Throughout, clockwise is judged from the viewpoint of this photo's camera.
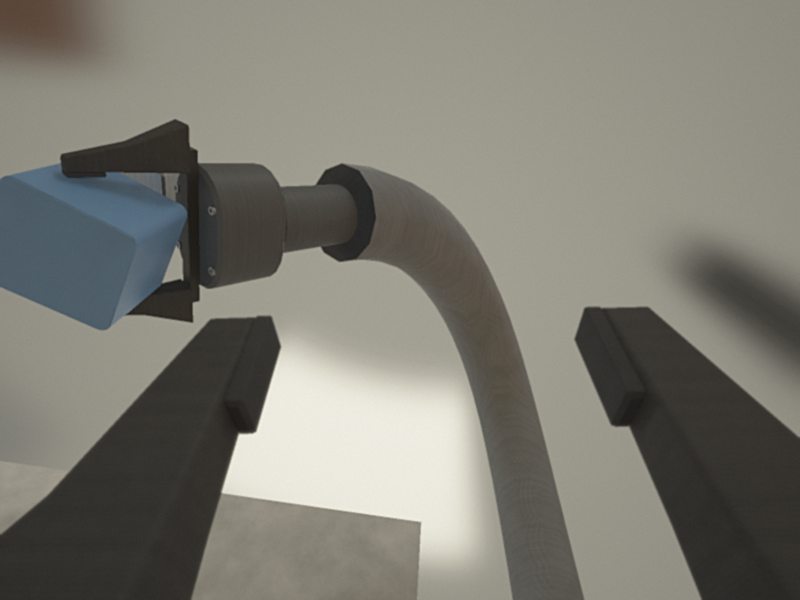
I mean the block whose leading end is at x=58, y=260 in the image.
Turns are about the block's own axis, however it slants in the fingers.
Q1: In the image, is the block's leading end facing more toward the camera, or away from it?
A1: toward

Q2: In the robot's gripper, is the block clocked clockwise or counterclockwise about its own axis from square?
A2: clockwise
